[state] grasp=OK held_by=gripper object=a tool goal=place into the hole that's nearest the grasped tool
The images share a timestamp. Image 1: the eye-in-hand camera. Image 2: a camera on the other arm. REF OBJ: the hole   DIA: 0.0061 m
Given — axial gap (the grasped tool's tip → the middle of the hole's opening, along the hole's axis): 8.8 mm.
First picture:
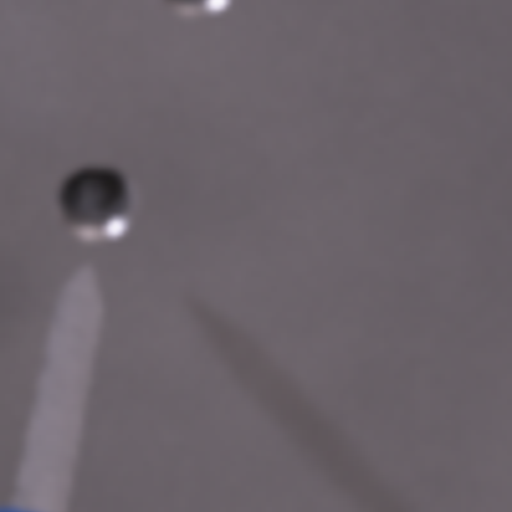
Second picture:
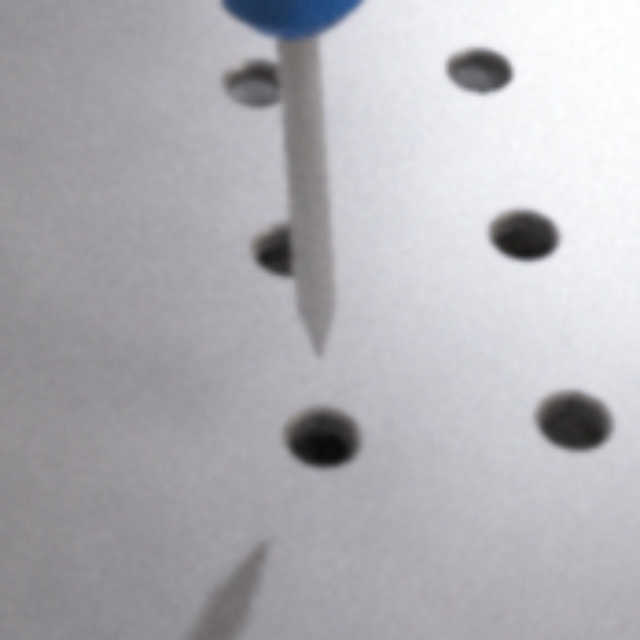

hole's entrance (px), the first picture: [95, 202]
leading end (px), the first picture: [87, 264]
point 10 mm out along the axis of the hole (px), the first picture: [116, 274]
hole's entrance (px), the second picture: [322, 437]
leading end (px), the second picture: [320, 356]
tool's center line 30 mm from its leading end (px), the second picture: [298, 49]
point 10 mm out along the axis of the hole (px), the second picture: [330, 365]
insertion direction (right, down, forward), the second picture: [0.00, 0.64, 0.77]
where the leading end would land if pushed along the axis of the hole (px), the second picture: [312, 419]
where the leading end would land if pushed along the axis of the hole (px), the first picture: [70, 201]

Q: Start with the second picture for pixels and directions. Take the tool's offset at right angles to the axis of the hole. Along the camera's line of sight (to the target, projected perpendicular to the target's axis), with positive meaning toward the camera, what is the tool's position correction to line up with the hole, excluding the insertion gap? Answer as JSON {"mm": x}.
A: {"mm": 1.9}

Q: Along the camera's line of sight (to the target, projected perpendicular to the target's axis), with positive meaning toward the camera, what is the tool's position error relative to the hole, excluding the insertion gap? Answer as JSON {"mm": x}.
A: {"mm": -1.9}

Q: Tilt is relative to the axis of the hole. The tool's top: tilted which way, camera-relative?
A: Away from the camera.

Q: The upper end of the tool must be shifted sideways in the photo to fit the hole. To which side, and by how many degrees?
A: Right, 8°

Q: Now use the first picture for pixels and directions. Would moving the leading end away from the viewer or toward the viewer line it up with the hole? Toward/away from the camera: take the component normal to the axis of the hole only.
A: away

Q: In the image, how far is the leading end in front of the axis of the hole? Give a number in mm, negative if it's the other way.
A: 0.7
